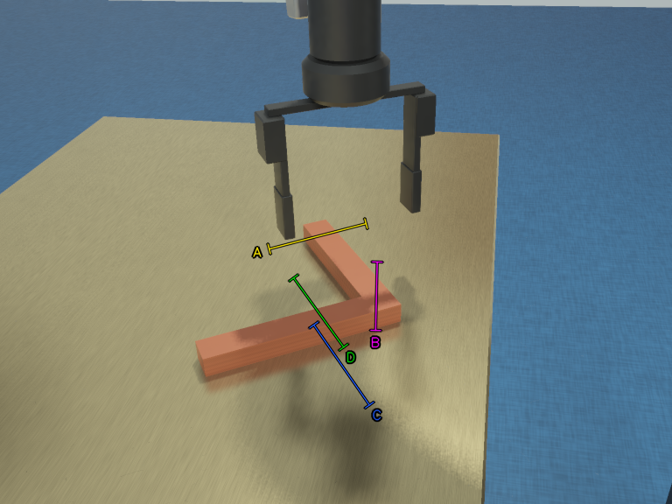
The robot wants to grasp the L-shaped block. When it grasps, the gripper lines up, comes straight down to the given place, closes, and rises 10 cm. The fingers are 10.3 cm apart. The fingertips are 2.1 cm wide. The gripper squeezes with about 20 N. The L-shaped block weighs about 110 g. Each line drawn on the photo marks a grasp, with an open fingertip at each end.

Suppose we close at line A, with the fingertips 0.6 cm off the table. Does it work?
Yes.
